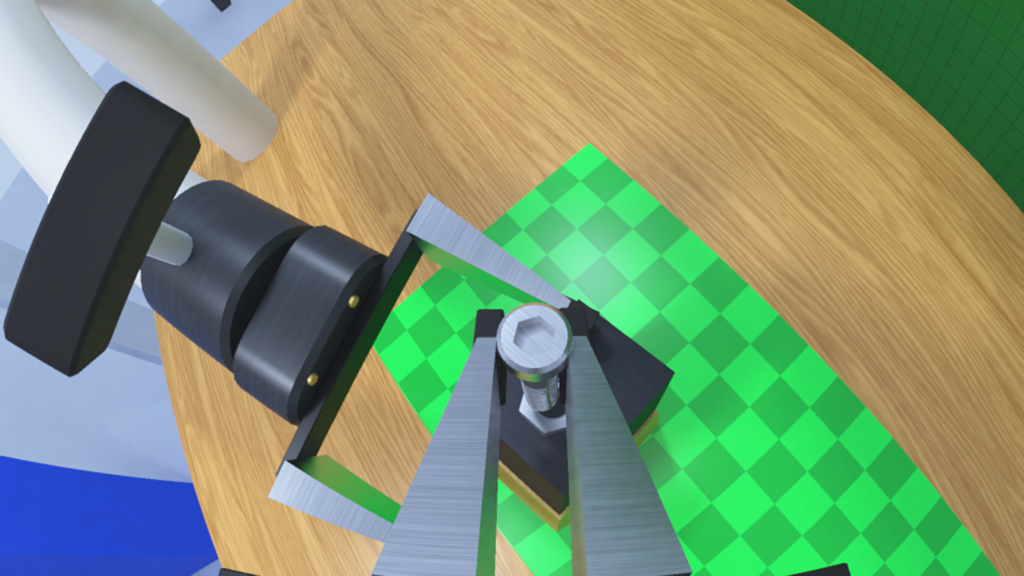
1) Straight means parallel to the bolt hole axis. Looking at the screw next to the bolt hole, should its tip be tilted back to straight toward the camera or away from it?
Its tip should be tilted back toward the camera.
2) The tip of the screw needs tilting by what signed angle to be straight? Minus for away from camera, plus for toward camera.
+10°
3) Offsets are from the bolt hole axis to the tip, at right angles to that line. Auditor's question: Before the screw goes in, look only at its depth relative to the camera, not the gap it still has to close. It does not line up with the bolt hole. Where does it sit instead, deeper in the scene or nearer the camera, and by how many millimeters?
Nearer the camera, 1 mm
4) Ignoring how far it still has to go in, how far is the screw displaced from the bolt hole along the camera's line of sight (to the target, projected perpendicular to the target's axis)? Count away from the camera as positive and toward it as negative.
-1 mm
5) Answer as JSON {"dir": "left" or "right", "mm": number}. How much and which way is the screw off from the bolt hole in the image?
{"dir": "left", "mm": 4}
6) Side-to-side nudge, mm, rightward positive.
4 mm
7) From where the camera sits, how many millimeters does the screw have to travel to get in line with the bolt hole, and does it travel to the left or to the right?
4 mm, to the right
